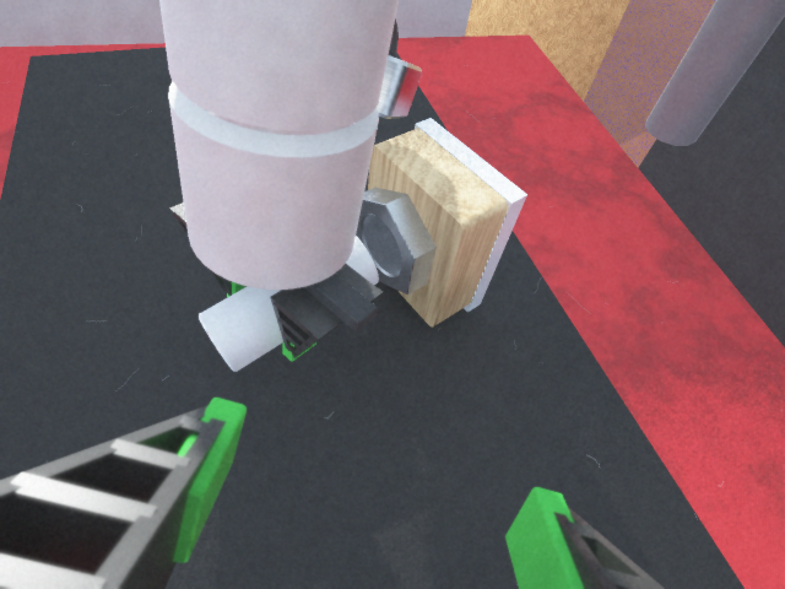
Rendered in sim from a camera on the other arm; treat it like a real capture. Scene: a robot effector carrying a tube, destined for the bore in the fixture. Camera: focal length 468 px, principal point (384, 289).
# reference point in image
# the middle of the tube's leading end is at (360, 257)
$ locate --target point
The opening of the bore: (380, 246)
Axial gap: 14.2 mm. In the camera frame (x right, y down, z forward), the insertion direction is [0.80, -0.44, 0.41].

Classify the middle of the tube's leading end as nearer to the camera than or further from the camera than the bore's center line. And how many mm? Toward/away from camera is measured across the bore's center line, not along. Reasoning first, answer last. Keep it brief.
Tip at (360, 257), bore at (380, 246)
Gap along the axis ≈ 14.2 mm
Pushed straight in, it lands at (383, 245)
Its miss has a component of 3.4 px nearer to the camera
Scale that way ≈ 0.88 px/mm
Offset = 3.4 / 0.88 = 3.9 mm
Final answer: 3.9 mm nearer
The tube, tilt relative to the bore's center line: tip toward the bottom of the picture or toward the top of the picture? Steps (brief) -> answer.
Tip at (360, 257)
50 mm back along its center line: (271, 310)
If it were straight, that would be at (269, 302)
The difference has a component of 8.0 px toward the bottom of the picture
At about 2.21 px/mm, that's 8.0 / 2.21 = 3.6 mm
Its back end leans asin(3.6 / 50) = 4° that way, so its tip points toward the top of the picture
Final answer: Up
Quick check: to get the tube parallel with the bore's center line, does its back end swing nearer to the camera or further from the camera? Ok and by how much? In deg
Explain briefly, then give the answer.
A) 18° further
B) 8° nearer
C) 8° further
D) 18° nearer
If it were straight, the tube would be seen about 66° from end-on
It's seen about 74° from end-on
Its back end leans 74 - 66 = 8° further from the camera, so its tip points nearer to the camera
Final answer: B
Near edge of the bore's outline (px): (394, 239)
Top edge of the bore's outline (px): (365, 216)
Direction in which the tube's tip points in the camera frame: [0.81, -0.52, 0.28]
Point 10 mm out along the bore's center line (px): (364, 254)
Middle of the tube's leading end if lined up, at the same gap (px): (357, 257)
